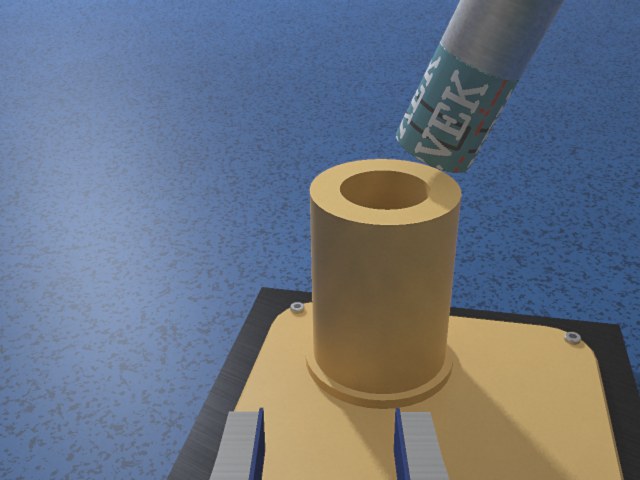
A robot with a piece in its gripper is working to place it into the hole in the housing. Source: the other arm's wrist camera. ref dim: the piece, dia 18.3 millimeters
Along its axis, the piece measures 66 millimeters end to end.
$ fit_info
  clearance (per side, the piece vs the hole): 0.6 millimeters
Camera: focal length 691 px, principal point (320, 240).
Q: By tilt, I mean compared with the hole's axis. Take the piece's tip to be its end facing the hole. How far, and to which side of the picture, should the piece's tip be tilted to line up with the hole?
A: 22° to the right

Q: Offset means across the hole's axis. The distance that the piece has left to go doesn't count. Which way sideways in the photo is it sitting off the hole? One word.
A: right

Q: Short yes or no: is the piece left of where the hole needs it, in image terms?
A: No

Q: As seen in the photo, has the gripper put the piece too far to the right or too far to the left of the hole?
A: It has put it too far to the right.

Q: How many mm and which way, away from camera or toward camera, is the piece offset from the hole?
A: 11.5 mm away from the camera.

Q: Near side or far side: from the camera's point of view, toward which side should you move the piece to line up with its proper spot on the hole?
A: Near side

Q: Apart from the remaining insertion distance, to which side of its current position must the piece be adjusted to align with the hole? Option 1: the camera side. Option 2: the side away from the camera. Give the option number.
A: 1
